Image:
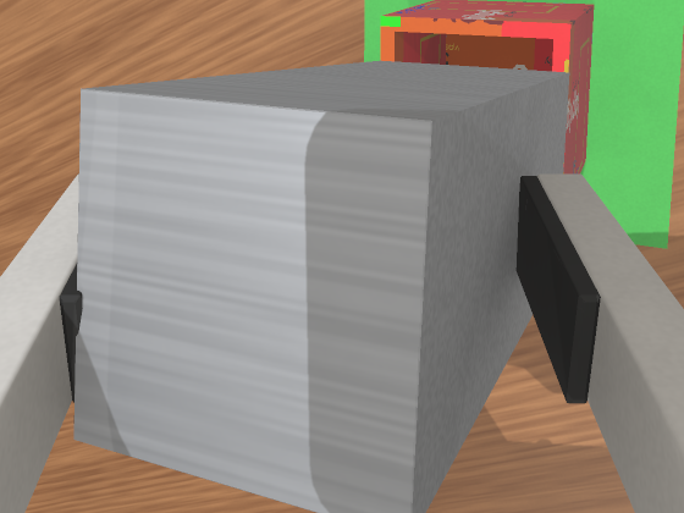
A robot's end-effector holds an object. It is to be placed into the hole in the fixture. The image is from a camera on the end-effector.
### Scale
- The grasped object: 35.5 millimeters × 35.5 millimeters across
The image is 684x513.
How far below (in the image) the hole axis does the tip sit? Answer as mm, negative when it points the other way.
+0.9
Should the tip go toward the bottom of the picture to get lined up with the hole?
no
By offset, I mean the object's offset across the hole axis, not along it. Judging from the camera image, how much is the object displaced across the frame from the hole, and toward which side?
8.0 mm toward the right
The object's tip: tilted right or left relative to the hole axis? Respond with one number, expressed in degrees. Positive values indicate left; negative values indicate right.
-0.3
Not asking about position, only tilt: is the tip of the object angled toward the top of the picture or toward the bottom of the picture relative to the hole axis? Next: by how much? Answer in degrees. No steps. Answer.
down, 6.7°
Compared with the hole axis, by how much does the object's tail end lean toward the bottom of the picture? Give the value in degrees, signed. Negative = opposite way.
-6.7
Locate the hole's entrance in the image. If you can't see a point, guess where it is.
(468, 113)
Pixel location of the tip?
(465, 161)
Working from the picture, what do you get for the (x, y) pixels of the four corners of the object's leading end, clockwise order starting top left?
(380, 60), (569, 72), (557, 269), (372, 240)
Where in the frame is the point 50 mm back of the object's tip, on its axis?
(372, 216)
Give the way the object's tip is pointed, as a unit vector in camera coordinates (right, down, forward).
[0.40, -0.05, 0.92]
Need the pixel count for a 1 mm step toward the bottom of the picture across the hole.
4.3
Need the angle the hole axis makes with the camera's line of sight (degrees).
18.4°
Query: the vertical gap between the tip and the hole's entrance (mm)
35.2 mm
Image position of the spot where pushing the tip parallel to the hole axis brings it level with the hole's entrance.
(503, 120)
